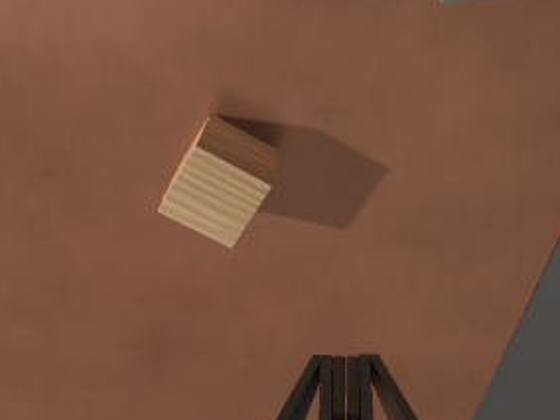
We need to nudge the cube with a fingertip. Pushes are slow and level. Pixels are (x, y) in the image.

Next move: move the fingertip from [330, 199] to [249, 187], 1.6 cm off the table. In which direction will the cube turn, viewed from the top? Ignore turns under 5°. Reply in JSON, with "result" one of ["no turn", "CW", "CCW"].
{"result": "no turn"}
